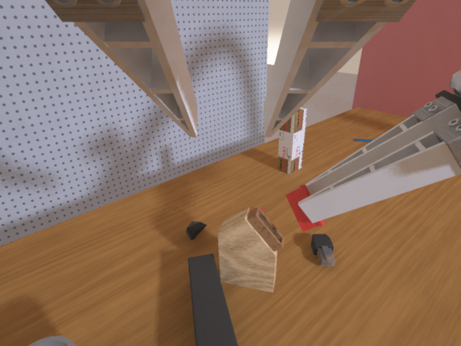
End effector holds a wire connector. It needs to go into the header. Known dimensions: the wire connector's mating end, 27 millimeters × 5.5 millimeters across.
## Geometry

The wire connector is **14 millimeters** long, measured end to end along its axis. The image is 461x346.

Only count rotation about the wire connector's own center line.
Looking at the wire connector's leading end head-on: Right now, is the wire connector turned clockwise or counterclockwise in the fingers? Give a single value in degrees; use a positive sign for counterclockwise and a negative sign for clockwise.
31.7

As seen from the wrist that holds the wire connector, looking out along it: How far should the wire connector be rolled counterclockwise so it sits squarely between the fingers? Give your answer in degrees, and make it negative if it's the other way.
31.7

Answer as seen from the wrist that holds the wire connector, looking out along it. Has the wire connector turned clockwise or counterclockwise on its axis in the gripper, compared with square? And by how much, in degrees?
31.7 degrees clockwise
